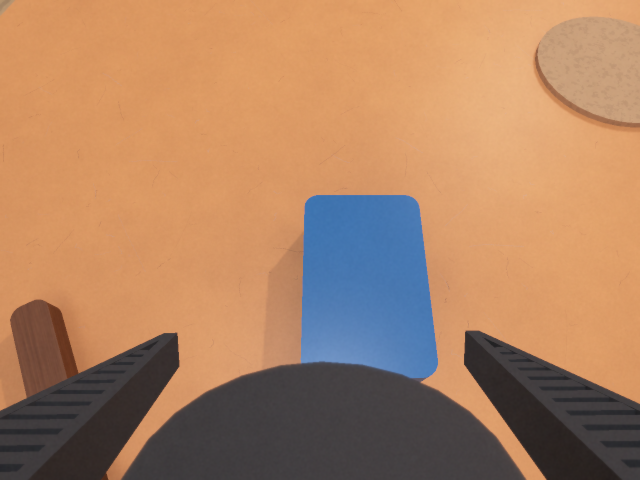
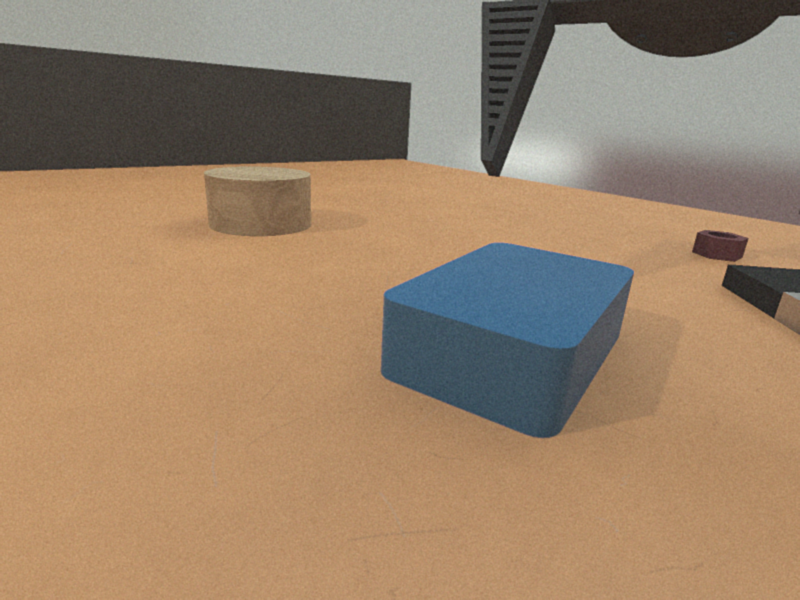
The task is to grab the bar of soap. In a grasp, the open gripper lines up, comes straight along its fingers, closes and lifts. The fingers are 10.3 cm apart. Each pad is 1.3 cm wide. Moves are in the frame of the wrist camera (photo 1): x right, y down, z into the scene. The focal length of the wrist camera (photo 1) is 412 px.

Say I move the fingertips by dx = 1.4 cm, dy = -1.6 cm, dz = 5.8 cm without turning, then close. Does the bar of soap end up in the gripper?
Yes.
